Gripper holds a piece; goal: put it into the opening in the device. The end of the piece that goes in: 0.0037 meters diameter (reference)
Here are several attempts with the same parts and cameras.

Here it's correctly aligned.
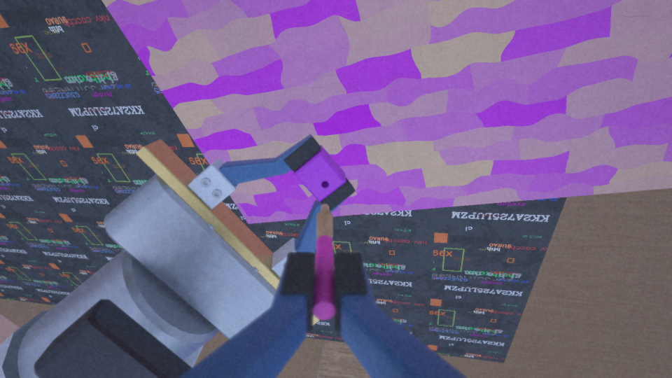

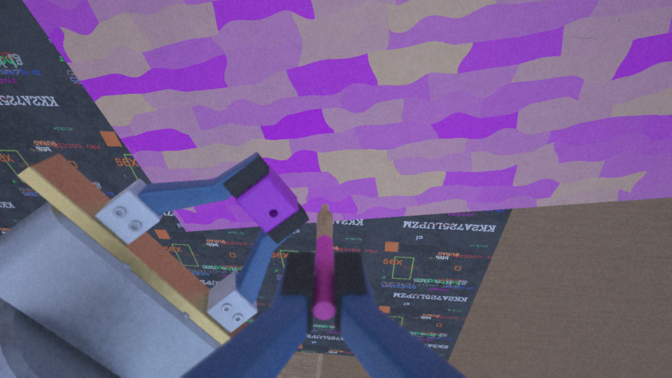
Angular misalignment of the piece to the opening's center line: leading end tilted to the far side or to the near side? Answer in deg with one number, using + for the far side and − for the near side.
+2
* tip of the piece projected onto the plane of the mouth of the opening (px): (324, 206)

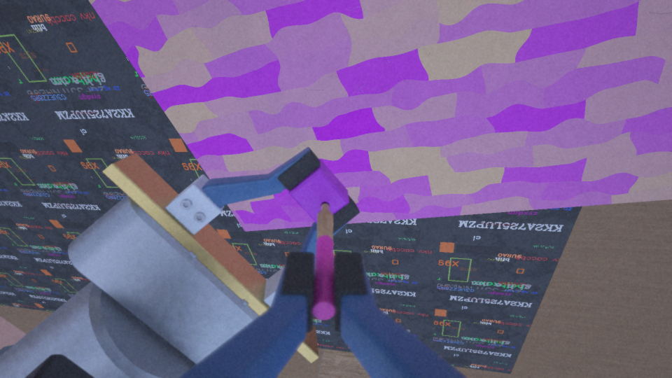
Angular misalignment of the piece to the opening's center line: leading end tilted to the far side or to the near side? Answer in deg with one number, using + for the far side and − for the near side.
0
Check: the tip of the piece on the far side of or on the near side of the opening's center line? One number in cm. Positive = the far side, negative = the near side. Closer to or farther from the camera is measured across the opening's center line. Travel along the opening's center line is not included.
0.0
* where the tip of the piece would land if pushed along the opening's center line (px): (325, 205)

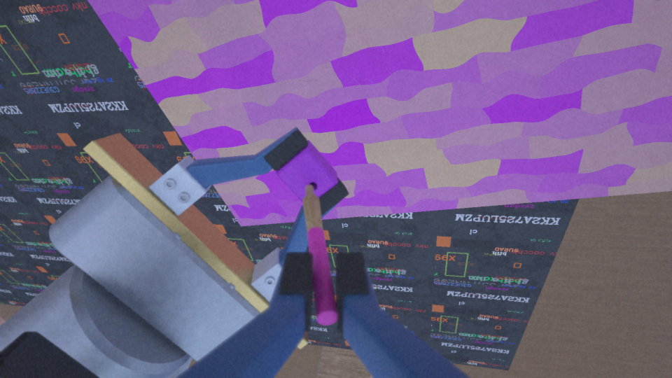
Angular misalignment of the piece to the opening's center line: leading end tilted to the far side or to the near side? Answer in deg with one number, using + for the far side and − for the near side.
-10
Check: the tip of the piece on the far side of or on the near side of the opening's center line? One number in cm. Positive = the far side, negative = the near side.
0.0
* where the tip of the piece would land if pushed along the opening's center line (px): (309, 185)

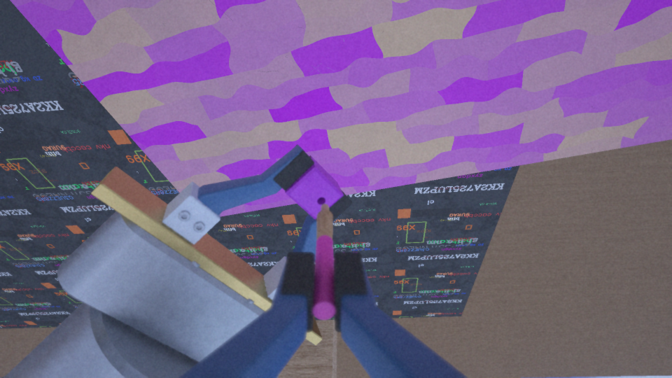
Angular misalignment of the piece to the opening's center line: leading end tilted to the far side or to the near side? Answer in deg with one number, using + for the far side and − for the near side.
+8
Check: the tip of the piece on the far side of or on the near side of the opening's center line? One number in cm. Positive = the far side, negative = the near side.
-0.1
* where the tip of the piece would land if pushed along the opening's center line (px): (321, 198)

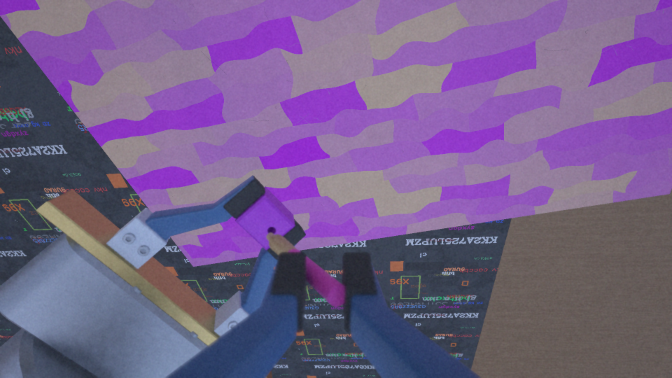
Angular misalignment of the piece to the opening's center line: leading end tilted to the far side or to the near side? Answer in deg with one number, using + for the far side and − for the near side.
+10
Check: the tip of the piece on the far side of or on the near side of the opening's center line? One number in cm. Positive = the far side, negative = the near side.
-0.2
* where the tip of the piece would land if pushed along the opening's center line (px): (270, 227)

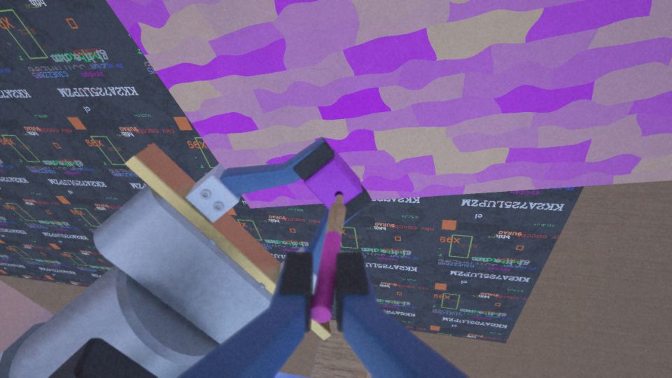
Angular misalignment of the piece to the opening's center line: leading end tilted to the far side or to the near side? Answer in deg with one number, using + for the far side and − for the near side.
0
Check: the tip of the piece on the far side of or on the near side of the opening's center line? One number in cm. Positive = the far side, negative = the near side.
-0.3
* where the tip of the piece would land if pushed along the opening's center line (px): (339, 189)

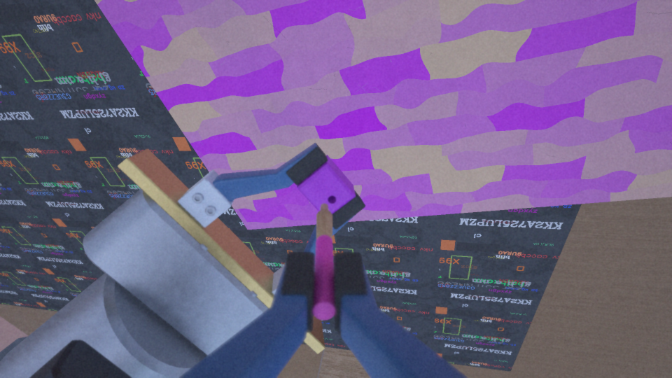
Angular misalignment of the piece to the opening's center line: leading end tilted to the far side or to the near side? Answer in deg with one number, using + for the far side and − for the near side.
0
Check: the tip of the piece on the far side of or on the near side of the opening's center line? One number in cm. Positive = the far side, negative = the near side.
0.0
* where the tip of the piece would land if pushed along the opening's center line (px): (324, 200)
